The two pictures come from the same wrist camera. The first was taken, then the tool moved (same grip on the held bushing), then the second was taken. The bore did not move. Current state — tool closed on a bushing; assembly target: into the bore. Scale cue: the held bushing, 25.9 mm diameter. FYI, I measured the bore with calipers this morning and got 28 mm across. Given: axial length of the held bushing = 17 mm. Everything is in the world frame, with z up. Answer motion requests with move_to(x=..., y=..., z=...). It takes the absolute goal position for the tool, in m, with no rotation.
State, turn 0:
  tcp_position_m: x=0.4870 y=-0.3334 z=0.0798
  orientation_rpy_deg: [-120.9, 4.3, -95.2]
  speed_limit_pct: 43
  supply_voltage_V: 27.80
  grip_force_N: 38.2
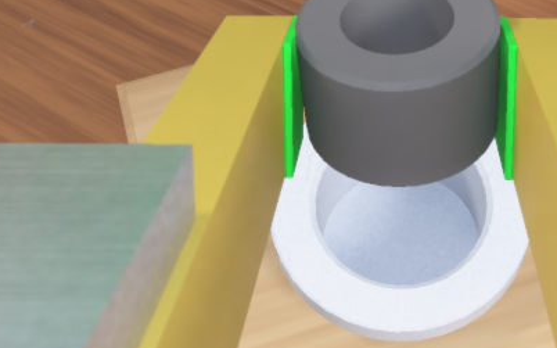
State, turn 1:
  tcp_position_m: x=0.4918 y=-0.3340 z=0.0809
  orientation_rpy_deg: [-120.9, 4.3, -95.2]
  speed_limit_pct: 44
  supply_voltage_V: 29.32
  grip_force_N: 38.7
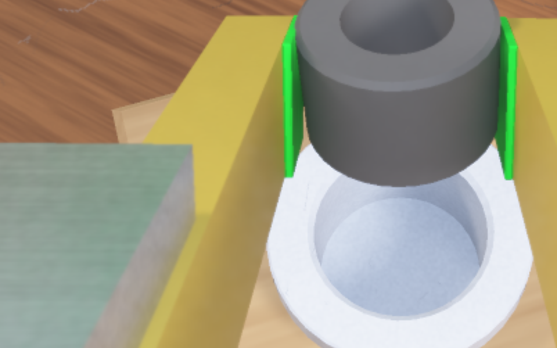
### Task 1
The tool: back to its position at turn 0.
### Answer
move_to(x=0.4870, y=-0.3334, z=0.0798)
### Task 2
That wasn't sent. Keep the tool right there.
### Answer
move_to(x=0.4918, y=-0.3340, z=0.0809)
